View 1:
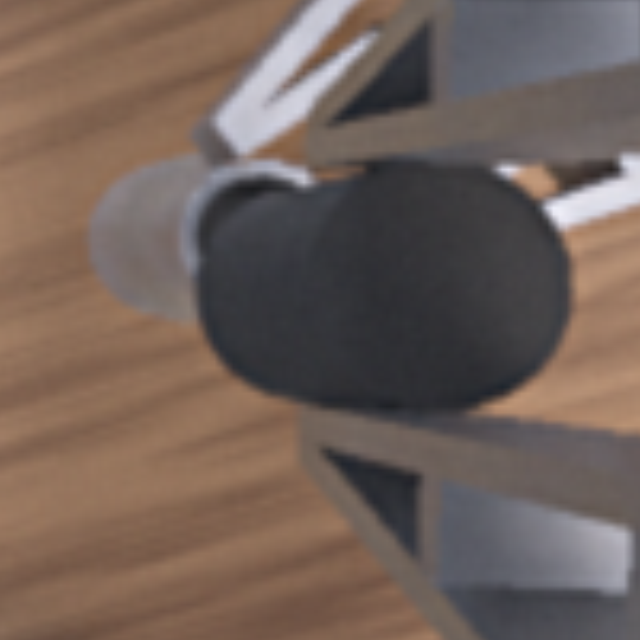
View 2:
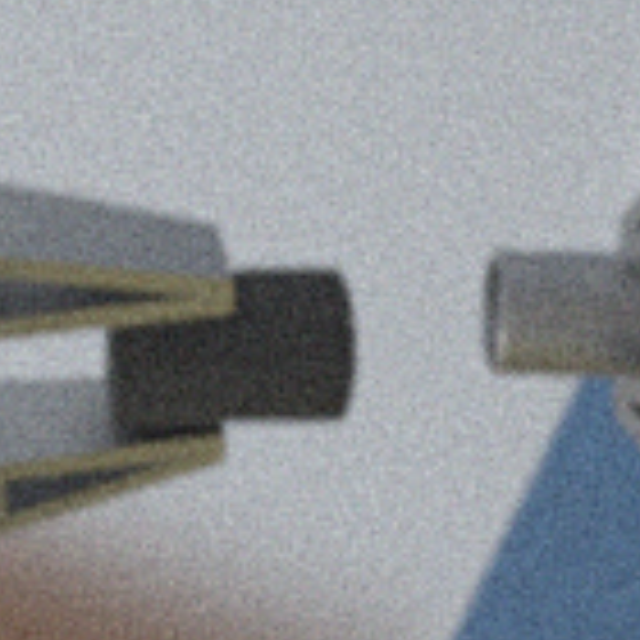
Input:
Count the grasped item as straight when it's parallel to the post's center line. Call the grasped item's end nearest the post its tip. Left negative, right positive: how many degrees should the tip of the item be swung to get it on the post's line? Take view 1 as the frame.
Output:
9°
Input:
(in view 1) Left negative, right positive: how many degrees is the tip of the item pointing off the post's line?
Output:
-9°
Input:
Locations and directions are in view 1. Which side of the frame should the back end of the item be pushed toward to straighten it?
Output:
Left
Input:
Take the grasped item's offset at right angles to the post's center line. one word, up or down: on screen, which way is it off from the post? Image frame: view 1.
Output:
down
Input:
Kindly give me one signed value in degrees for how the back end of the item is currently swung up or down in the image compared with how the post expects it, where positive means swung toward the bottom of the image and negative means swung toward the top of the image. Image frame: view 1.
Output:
-3°
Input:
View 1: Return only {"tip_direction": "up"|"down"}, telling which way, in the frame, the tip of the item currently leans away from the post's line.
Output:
{"tip_direction": "down"}
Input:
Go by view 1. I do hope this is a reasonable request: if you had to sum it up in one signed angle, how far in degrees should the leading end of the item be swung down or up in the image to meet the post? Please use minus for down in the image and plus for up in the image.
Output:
+3°
